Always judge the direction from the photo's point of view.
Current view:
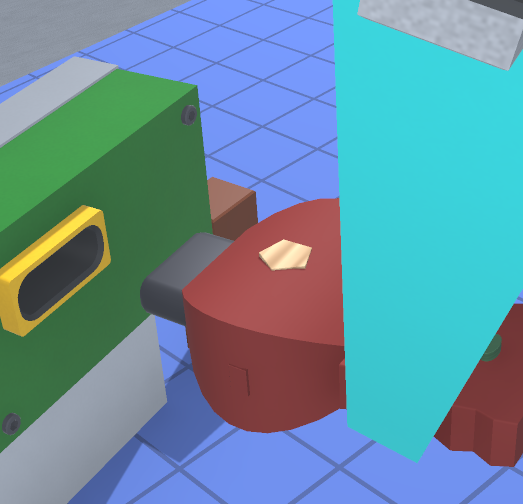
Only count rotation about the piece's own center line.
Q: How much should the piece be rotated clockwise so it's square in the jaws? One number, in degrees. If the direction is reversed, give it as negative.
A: -9

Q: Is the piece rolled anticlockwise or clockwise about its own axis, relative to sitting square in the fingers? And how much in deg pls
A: clockwise, 9°

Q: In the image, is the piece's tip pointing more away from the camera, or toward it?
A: away
